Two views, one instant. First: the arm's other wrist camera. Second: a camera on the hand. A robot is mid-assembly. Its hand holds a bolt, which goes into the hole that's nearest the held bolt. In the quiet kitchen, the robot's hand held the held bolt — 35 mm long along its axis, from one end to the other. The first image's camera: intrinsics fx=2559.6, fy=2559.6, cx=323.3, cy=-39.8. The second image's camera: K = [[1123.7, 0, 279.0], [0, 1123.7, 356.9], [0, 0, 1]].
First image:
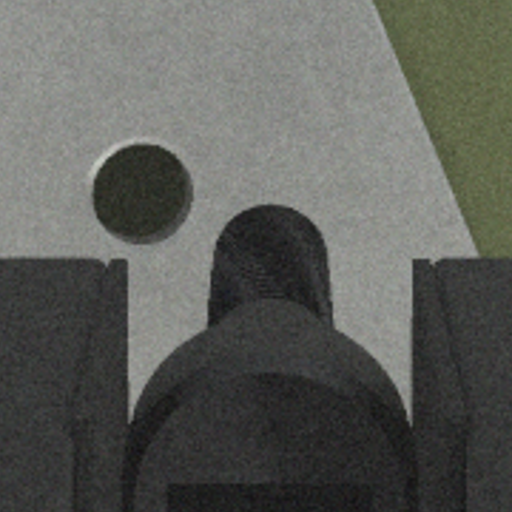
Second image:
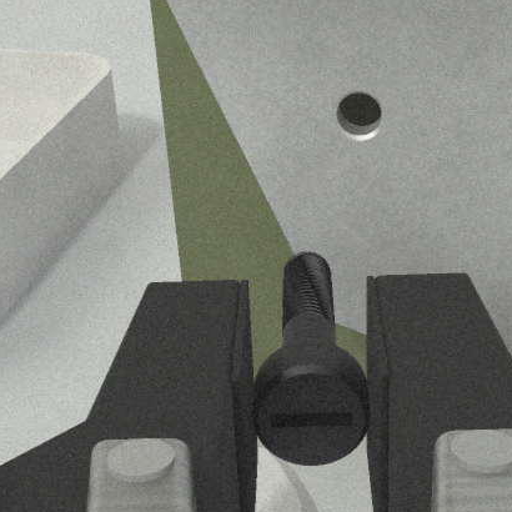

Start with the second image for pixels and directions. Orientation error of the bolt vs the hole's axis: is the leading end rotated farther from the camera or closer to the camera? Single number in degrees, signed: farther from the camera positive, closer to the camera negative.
+8.7
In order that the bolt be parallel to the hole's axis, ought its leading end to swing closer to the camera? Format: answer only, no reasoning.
Yes
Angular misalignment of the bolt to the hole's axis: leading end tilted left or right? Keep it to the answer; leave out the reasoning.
Left
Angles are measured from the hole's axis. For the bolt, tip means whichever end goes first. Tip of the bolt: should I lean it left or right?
Right.
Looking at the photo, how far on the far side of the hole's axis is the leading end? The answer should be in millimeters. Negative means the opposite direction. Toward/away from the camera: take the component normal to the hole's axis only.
+2.7
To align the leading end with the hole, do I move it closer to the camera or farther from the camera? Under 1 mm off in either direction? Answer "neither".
Closer
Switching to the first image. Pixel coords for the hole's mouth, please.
(143, 195)
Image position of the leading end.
(270, 257)
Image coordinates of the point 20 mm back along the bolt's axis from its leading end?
(270, 380)
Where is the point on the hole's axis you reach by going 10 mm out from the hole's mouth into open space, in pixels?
(160, 215)
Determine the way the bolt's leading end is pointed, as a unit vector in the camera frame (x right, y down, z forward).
[-0.02, -0.15, 0.99]
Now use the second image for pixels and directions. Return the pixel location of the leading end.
(307, 272)
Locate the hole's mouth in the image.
(358, 115)
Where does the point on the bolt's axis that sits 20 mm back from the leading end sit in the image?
(309, 348)
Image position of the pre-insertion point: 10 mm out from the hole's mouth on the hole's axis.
(351, 142)
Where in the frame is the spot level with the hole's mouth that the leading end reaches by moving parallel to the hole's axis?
(348, 129)
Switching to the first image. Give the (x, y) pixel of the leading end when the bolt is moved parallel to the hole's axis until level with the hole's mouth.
(168, 160)
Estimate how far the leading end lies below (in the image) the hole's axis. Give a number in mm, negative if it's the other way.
-2.3
